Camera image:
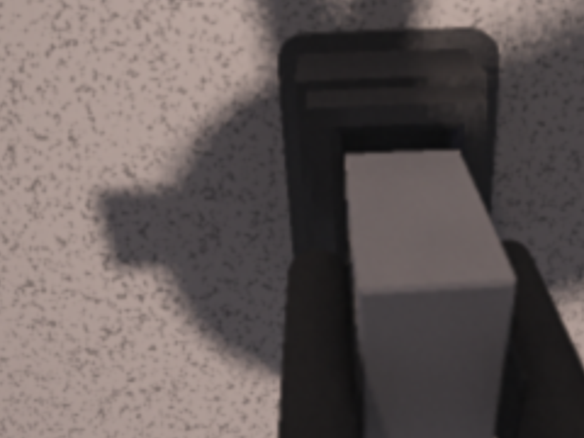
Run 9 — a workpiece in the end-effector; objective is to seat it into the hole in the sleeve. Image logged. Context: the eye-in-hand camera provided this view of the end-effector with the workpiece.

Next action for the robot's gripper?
It's lined up and straight, so slide it straight in.
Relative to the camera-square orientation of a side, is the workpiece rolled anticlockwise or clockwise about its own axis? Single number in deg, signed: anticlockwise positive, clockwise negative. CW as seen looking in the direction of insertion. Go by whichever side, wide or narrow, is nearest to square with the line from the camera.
-10
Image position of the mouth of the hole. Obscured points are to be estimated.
(398, 224)
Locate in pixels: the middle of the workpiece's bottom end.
(401, 240)
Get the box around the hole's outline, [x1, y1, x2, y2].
[341, 133, 453, 304]
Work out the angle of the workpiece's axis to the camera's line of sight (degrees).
31°
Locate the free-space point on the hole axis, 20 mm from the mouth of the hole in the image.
(410, 284)
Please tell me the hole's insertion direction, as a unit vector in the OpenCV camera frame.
[-0.03, -0.51, 0.86]
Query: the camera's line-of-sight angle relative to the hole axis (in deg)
30°
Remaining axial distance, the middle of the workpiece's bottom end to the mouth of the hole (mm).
6.4 mm
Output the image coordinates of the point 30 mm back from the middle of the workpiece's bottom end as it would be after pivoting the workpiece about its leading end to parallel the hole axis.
(423, 349)
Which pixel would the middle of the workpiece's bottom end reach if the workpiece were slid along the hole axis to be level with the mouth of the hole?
(398, 222)
